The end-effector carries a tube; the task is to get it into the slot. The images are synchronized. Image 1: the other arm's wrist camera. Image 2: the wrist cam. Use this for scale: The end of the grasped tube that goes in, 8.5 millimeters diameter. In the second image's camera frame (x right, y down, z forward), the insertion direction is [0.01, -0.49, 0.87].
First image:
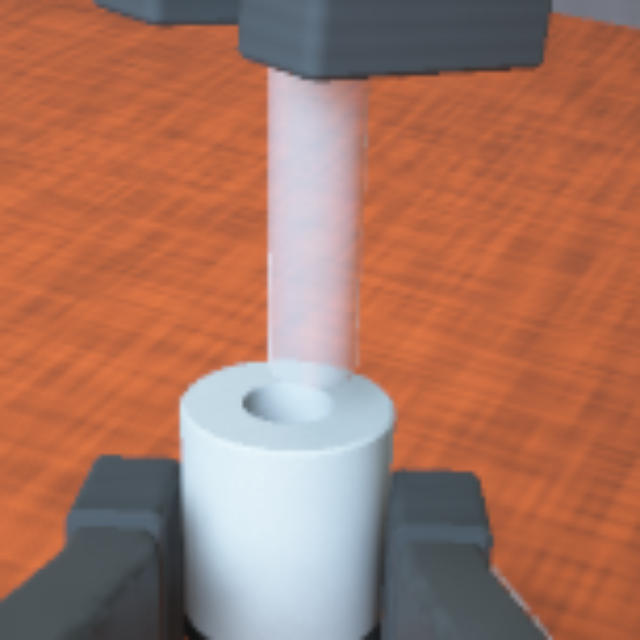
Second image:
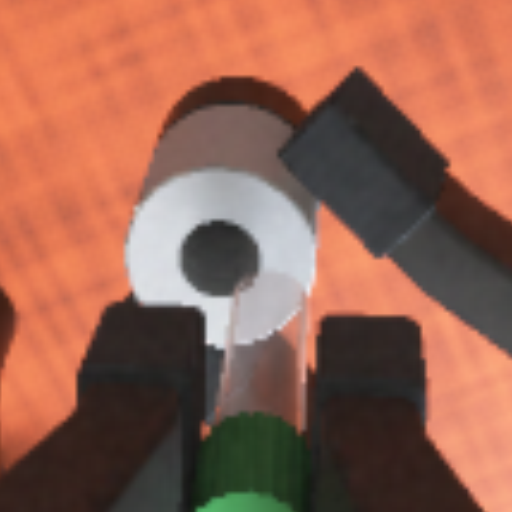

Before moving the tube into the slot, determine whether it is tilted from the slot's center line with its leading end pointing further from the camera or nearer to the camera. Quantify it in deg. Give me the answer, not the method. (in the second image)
nearer, 1°
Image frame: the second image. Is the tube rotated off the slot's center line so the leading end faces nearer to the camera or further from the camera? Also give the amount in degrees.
nearer, 1°
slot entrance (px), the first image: (288, 403)
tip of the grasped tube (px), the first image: (312, 371)
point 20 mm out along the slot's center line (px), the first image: (292, 206)
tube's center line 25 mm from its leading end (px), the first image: (319, 102)
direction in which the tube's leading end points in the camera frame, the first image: [-0.04, 0.82, 0.57]
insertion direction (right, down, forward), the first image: [-0.05, 0.83, 0.56]
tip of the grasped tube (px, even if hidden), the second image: (270, 302)
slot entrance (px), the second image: (219, 259)
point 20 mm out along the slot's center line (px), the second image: (205, 331)
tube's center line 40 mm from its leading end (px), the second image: (253, 480)
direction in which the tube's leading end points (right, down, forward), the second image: [0.00, -0.50, 0.87]
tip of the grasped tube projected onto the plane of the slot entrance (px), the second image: (273, 280)
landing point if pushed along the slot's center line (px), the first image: (310, 431)
